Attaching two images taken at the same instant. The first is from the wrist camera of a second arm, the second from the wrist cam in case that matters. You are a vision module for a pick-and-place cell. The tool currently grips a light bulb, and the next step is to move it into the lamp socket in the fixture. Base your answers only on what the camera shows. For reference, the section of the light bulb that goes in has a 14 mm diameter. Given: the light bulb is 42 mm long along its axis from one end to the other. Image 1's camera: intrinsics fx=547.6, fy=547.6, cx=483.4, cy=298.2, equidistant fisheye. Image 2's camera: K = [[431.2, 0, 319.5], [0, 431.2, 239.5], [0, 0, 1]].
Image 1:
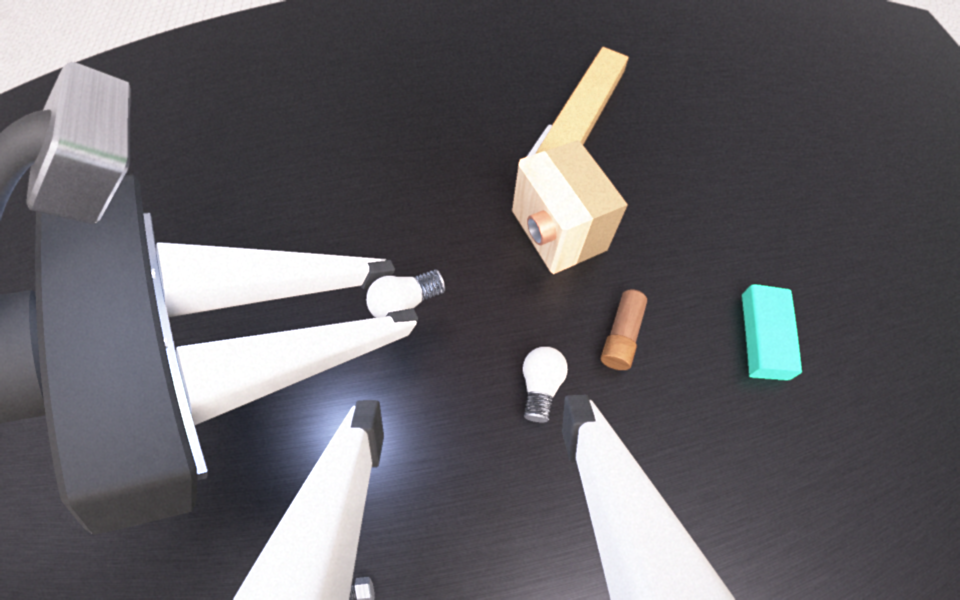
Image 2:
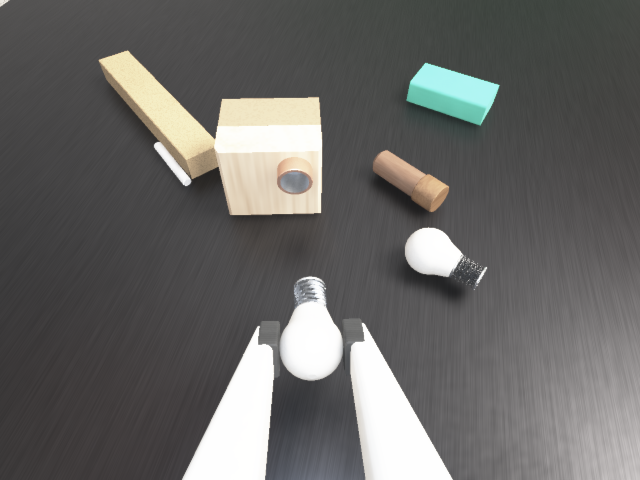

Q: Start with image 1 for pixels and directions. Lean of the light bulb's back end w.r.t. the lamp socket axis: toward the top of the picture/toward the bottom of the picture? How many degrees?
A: Up, 3°

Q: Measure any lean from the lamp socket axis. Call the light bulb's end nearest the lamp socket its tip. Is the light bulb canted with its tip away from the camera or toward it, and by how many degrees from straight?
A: Tip away from the camera, 5°

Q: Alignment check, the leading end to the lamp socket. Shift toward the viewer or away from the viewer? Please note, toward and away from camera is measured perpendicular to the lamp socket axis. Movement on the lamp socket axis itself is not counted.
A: Away

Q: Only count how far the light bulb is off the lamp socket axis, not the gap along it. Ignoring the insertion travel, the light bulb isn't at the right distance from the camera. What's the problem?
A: It's too close to the camera.

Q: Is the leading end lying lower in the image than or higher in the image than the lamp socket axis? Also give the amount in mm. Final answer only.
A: Lower, 5.6 mm

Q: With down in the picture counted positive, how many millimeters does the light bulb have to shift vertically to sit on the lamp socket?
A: -5.6 mm
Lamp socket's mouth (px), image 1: [534, 230]
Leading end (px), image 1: [440, 280]
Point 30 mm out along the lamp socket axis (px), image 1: [488, 249]
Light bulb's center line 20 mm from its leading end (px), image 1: [406, 293]
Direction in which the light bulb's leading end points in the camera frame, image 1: [0.89, -0.34, 0.32]
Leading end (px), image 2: [309, 285]
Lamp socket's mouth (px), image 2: [294, 182]
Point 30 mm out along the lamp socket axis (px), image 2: [295, 227]
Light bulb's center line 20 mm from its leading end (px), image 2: [310, 325]
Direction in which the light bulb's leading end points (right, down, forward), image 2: [-0.04, -0.72, 0.69]
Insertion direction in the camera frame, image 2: [-0.04, -0.79, 0.61]
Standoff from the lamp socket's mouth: 62.8 mm
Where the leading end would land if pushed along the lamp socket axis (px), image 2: [306, 182]
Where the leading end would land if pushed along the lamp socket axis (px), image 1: [539, 239]

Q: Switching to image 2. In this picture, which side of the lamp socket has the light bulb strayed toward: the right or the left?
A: It has strayed toward the right.

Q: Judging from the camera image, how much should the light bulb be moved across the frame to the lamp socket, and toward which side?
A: 6.1 mm toward the left
